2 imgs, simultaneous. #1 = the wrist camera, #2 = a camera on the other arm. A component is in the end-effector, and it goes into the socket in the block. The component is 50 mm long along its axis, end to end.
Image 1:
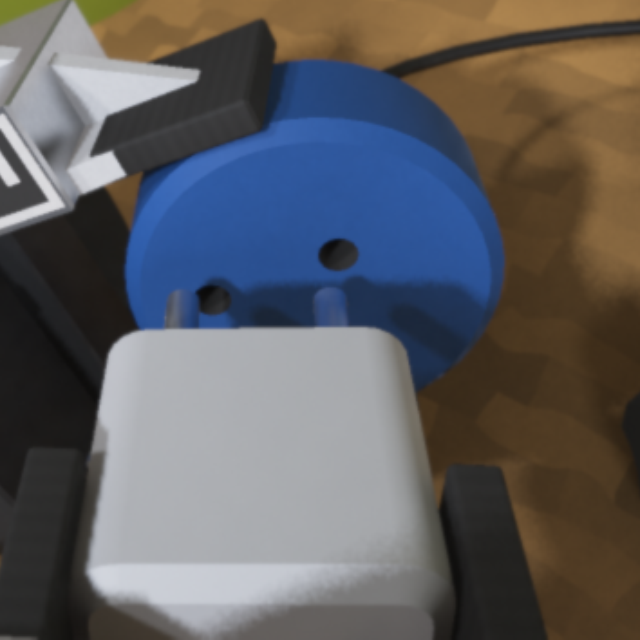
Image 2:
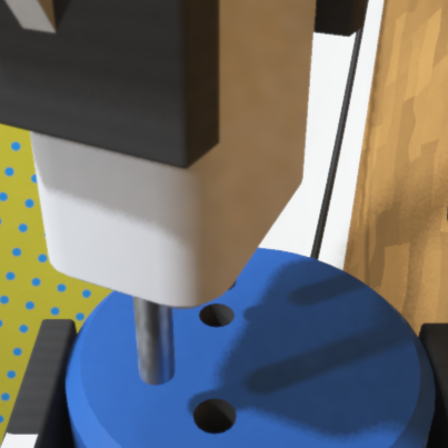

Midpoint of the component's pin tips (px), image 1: x=256, y=299
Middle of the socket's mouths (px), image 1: x=273, y=278
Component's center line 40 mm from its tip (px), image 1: x=259, y=562
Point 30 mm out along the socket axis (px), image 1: x=279, y=442
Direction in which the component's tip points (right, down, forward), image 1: [0.03, -0.53, 0.85]
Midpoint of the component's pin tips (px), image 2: x=192, y=325
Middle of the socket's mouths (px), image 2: x=215, y=360
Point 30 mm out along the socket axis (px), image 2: x=215, y=171
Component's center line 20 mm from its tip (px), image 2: x=188, y=194
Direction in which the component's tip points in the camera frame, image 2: [0.00, 0.89, 0.45]
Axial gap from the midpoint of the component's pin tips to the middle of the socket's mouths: 7.5 mm
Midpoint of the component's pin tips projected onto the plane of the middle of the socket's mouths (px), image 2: x=193, y=366
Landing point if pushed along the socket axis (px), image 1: x=256, y=264
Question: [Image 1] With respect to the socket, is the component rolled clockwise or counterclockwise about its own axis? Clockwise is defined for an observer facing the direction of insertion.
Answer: Clockwise
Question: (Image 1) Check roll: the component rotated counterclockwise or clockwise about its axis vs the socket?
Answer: Clockwise
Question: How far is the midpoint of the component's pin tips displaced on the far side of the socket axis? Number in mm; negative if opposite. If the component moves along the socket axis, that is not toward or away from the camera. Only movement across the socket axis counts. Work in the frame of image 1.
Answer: -2.4
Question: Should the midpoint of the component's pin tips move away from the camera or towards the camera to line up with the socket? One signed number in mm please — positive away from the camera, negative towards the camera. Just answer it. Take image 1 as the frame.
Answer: 2.4
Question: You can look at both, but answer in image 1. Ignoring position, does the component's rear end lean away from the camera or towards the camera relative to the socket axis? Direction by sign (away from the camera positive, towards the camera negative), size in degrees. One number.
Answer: 0
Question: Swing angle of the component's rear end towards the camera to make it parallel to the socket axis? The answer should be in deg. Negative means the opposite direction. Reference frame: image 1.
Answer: 0
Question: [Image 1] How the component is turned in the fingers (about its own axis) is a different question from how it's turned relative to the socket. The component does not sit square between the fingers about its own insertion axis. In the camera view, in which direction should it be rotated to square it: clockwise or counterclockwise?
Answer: Clockwise
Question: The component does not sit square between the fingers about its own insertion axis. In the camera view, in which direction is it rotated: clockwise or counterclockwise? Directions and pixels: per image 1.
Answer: Counterclockwise
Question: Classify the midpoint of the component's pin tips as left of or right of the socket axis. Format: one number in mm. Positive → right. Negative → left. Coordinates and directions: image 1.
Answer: -2.4
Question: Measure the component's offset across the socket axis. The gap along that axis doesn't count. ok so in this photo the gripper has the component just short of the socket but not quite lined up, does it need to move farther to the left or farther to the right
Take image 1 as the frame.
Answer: farther to the right
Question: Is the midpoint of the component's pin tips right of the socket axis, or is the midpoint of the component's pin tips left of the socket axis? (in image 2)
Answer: Left
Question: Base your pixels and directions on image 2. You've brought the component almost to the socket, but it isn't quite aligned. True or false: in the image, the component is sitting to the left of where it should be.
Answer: True
